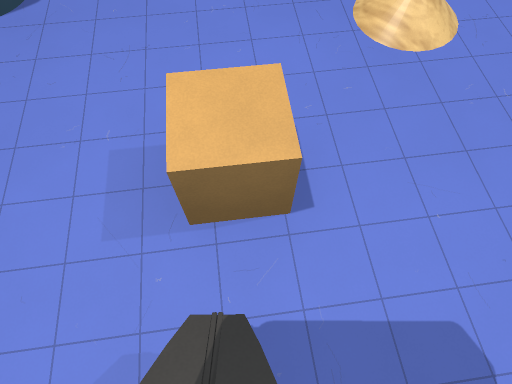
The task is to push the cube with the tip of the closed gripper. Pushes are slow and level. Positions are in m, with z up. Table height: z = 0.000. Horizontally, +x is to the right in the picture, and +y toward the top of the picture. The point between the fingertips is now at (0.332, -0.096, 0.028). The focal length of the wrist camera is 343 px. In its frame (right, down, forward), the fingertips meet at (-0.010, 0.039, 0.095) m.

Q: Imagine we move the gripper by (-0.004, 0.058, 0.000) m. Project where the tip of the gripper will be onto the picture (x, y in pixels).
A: (215, 157)

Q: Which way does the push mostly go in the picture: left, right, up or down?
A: up

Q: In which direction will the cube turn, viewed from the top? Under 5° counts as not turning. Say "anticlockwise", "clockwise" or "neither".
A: clockwise
